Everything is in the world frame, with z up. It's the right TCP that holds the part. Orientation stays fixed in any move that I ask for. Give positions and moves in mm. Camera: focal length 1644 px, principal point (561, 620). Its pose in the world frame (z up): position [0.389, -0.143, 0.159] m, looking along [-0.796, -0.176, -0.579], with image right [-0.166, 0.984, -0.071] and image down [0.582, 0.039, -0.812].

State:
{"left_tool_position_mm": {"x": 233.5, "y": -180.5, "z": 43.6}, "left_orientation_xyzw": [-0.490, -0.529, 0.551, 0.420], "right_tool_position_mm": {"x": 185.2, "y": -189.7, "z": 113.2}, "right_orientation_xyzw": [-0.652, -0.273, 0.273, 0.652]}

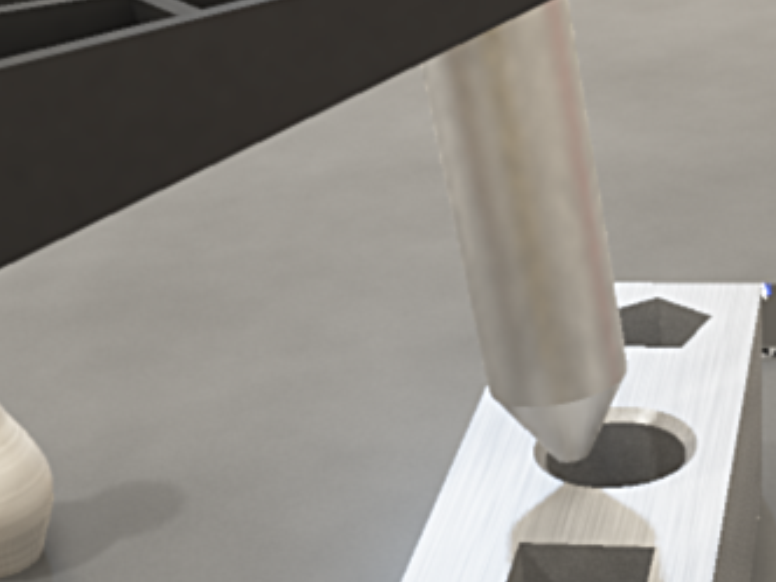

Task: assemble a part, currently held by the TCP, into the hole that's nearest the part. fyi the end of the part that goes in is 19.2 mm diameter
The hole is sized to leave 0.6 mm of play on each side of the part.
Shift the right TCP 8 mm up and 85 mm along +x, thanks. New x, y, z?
{"x": 270.2, "y": -189.7, "z": 121.2}
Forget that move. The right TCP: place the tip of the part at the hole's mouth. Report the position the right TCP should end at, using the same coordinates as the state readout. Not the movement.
{"x": 176.9, "y": -185.0, "z": 110.0}
